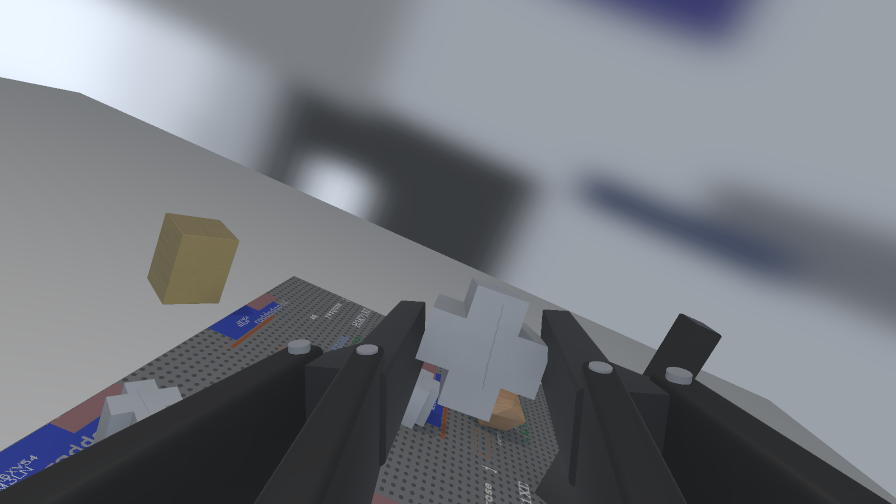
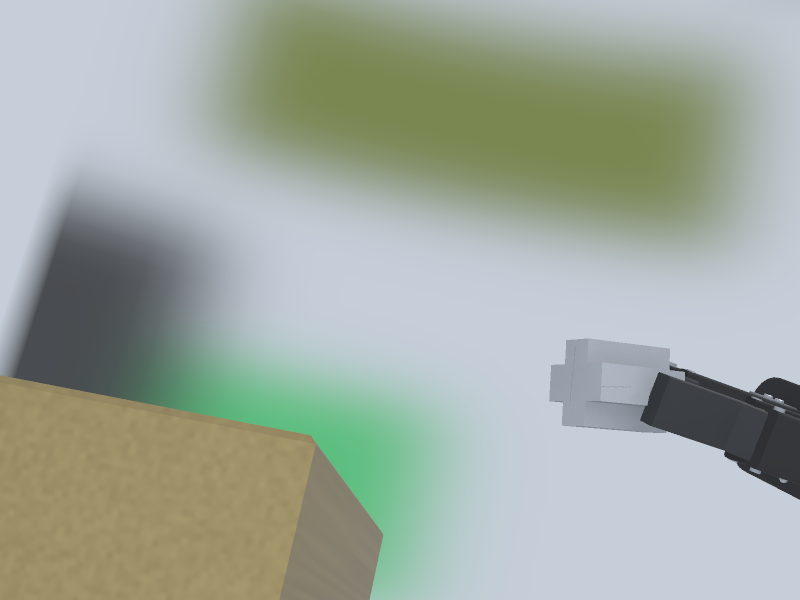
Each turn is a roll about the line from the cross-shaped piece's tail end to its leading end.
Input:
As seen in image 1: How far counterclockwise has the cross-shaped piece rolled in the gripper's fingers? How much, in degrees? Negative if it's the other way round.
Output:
-16
